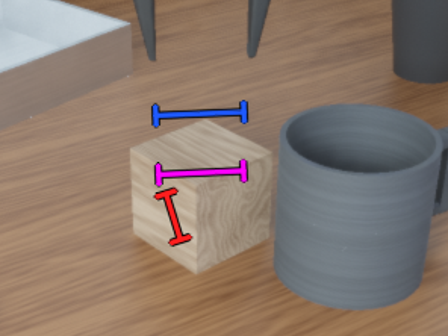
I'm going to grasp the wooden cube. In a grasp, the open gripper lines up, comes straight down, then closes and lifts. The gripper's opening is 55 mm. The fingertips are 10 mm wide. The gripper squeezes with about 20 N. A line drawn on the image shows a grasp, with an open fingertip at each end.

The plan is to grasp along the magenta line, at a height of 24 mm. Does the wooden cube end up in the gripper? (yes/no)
no
